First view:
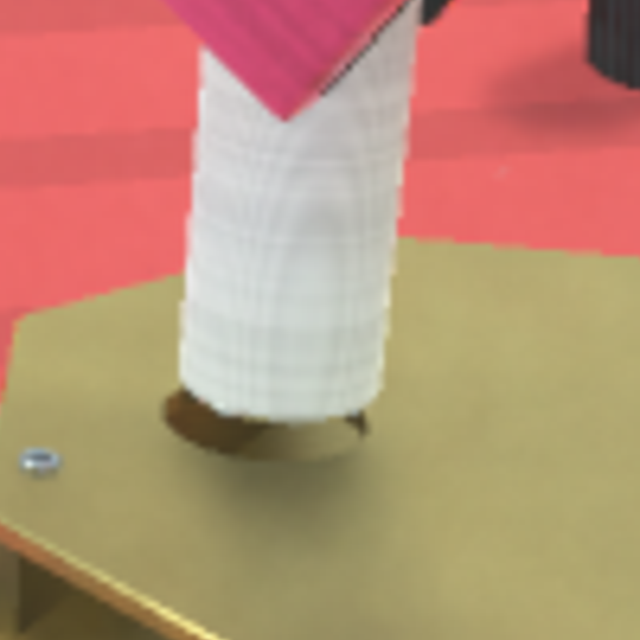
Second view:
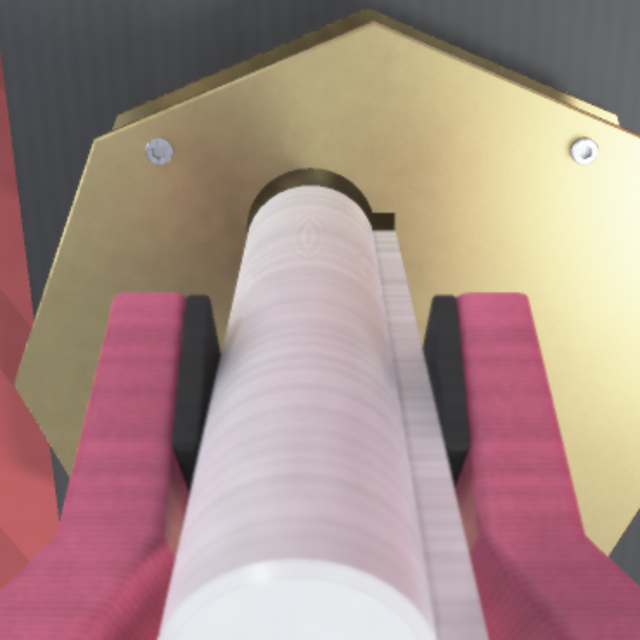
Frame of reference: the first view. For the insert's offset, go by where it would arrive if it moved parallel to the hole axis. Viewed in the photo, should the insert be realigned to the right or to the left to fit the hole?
Left
